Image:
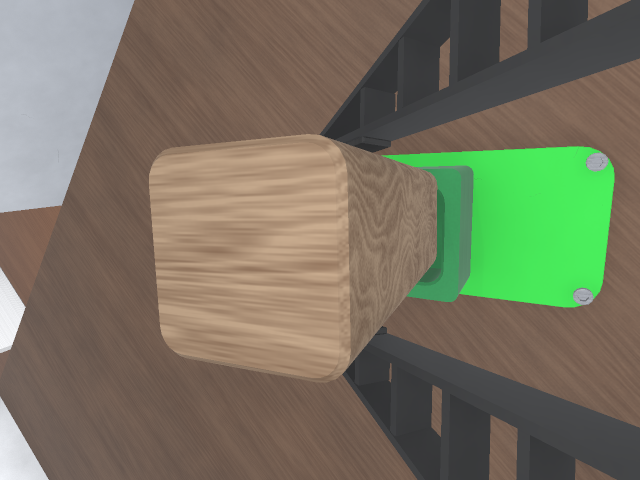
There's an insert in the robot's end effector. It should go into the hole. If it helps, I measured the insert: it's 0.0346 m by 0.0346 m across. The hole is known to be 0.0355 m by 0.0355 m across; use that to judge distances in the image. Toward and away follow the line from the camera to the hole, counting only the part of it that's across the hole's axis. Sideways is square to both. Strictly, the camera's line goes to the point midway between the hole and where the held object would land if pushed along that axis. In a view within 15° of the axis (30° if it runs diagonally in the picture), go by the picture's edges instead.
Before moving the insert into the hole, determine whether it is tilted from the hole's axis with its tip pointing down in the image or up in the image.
down

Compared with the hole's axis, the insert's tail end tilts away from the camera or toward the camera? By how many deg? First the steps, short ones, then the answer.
If it were straight, the insert would be seen about 22° from end-on
It's seen about 14° from end-on
Its tail end leans 22 - 14 = 8° toward the camera, so its tip points away from the camera
=> toward, 8°

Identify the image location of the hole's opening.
[393, 234]

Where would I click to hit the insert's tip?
[388, 219]

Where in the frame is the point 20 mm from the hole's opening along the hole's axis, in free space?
[372, 246]

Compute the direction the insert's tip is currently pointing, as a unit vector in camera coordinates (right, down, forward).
[0.40, -0.12, 0.91]

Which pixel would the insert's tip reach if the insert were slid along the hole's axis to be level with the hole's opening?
[391, 218]

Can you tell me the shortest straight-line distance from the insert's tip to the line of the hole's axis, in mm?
6.1 mm
